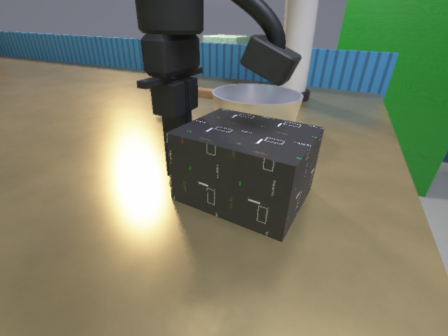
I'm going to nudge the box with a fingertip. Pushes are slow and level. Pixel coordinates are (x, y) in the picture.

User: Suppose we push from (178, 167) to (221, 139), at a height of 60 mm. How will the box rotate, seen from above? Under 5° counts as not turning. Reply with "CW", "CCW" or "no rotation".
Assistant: CW
